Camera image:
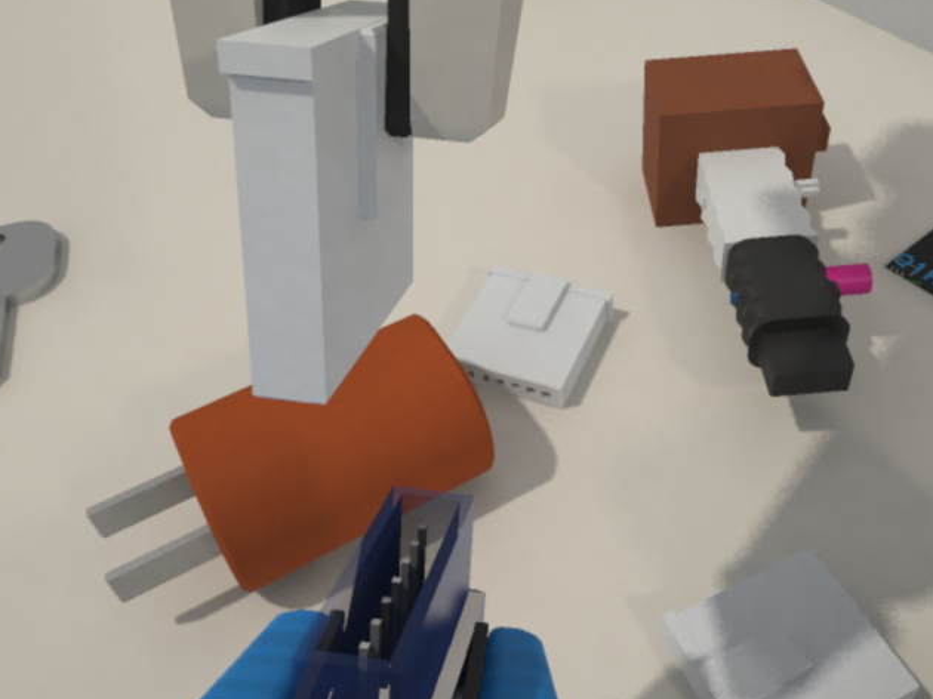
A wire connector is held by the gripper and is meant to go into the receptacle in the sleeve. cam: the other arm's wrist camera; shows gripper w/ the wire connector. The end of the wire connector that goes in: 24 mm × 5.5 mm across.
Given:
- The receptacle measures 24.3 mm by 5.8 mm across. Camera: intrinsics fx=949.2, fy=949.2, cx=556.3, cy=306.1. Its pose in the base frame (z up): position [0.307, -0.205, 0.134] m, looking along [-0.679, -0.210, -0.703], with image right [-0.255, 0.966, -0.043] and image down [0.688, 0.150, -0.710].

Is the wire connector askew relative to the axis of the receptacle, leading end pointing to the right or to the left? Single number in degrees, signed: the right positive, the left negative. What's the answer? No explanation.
2.0
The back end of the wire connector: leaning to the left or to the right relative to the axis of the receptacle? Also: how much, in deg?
2.0 degrees left
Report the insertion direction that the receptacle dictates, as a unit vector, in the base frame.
[0.47, 0.00, -0.89]
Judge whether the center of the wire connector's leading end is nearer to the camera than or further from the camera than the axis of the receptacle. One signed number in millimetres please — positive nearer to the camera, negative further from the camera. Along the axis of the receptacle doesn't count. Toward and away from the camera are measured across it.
-5.1
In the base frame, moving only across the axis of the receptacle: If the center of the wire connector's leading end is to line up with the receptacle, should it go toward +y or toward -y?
+y
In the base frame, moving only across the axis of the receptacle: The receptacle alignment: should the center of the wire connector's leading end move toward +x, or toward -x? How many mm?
2.3 mm +x
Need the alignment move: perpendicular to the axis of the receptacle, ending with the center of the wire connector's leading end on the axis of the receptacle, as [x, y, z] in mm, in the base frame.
[2.3, 6.6, 1.2]
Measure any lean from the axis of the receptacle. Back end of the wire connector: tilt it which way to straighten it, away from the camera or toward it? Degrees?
Away from the camera, 5.6°
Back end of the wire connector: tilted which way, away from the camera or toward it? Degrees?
Toward the camera, 5.6°
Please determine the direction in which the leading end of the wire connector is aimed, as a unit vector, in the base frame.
[0.37, -0.01, -0.93]
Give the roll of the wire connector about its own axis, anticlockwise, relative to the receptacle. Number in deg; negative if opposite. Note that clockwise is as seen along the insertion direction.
0.0
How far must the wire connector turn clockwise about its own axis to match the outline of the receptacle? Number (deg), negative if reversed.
0.0
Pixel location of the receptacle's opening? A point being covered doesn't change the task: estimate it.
(397, 564)
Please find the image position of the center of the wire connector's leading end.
(343, 333)
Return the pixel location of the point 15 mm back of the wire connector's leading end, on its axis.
(338, 160)
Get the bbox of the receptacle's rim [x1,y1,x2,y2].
[314, 492, 460, 660]
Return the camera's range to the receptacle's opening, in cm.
8.6 cm
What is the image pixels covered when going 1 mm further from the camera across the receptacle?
6.6
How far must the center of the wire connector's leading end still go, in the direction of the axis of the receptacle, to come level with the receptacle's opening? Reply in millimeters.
19.3 mm
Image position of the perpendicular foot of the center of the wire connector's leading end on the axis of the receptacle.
(404, 356)
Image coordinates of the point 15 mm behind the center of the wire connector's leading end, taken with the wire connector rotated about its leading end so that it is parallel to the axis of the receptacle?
(346, 156)
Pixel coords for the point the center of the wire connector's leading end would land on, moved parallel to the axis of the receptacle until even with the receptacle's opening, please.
(341, 534)
